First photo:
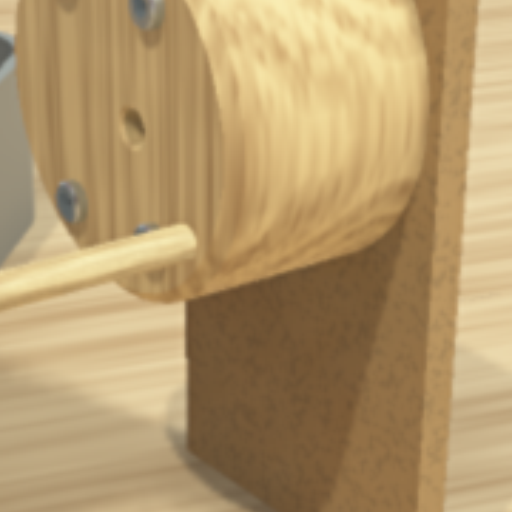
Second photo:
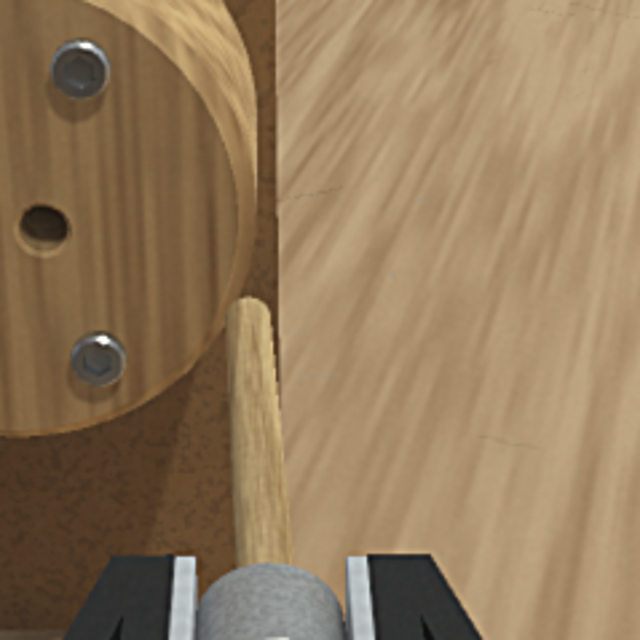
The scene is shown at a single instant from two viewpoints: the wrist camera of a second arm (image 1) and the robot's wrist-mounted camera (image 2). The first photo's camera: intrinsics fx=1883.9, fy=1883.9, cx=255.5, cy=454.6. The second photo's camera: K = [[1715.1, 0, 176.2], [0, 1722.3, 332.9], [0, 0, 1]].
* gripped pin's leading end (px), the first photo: (187, 241)
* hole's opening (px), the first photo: (131, 128)
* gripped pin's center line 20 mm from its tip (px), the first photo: (39, 281)
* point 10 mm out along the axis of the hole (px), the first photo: (61, 144)
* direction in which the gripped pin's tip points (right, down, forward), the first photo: [0.78, -0.28, 0.56]
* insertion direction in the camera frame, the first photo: [0.80, -0.28, 0.53]
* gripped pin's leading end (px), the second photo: (247, 316)
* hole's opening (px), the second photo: (42, 230)
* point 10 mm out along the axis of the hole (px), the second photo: (30, 272)
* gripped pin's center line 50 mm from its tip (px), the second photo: (268, 616)
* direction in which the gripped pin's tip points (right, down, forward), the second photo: [0.01, -0.42, 0.91]
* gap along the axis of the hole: 5.7 mm
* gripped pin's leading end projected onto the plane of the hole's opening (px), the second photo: (248, 291)
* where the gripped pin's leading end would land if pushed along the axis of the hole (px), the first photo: (227, 230)

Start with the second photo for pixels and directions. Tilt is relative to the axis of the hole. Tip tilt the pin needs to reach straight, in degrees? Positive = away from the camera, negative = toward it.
-2°

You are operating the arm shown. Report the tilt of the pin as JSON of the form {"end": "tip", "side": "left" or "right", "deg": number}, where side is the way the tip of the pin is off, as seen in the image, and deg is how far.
{"end": "tip", "side": "left", "deg": 2}

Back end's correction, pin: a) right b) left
b

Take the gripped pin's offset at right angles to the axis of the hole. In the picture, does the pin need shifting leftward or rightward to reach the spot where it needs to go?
It needs shifting leftward.

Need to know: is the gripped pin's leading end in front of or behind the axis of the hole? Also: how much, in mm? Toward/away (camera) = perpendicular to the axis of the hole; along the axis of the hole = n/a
behind, 3.2 mm

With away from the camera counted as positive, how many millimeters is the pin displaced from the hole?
3.2 mm

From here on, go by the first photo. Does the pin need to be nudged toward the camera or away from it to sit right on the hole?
Away from it
